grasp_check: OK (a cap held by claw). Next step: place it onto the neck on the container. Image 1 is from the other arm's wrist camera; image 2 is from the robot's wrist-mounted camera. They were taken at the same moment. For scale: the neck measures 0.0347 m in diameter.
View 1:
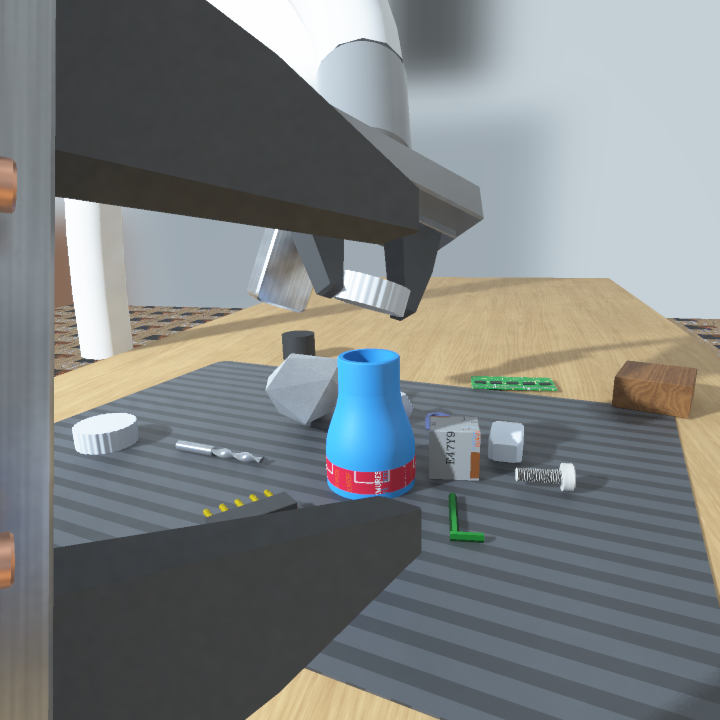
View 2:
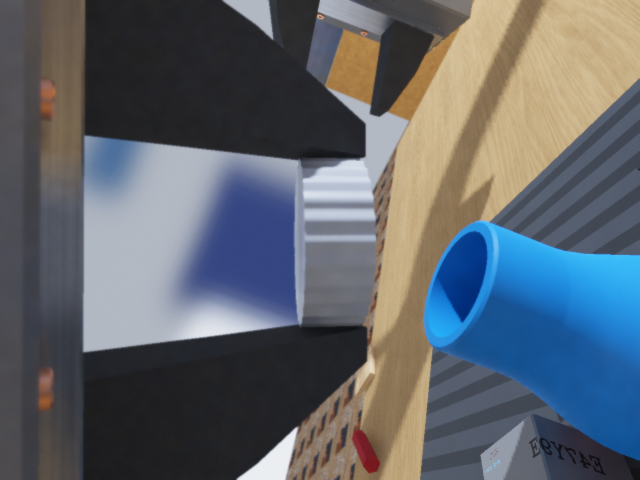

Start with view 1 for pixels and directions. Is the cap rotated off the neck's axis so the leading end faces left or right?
left
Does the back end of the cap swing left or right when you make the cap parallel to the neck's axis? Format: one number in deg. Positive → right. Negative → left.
-17
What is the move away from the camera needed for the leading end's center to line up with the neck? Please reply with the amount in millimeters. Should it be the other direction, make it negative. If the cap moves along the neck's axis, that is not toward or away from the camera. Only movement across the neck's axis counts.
0.6
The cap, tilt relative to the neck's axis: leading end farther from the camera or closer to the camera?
closer
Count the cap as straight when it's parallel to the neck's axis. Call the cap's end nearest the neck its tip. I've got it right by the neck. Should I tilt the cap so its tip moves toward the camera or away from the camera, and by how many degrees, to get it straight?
Tip away from the camera, 13°
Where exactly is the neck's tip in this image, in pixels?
(368, 355)
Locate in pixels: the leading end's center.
(366, 306)
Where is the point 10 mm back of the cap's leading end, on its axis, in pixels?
(371, 288)
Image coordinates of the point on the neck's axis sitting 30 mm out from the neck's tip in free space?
(367, 301)
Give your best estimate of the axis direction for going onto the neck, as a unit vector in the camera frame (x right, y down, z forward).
[0.02, 0.97, 0.26]
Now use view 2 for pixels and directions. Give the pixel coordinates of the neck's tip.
(454, 283)
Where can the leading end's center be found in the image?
(356, 241)
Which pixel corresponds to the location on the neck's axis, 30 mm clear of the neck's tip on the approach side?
(345, 241)
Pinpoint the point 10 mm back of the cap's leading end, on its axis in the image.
(316, 242)
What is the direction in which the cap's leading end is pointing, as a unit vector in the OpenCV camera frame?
[0.99, 0.00, 0.11]
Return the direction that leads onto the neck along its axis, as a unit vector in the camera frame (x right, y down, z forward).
[0.93, 0.36, 0.07]
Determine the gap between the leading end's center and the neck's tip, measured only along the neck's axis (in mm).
27.5
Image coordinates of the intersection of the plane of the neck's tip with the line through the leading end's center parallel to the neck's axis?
(455, 279)
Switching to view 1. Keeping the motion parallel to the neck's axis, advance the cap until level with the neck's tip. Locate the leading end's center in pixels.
(367, 355)
